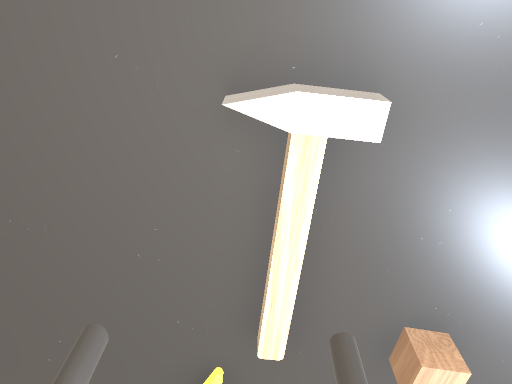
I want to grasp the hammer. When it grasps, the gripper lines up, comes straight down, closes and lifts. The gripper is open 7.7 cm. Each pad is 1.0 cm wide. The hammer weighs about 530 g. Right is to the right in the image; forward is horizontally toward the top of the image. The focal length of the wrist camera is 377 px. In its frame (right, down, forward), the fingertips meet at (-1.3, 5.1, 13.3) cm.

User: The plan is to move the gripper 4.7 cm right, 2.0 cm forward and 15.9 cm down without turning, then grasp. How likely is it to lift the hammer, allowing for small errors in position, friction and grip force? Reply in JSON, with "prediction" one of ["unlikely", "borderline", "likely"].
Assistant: {"prediction": "borderline"}

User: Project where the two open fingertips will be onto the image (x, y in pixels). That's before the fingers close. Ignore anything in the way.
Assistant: (252, 138) and (361, 142)
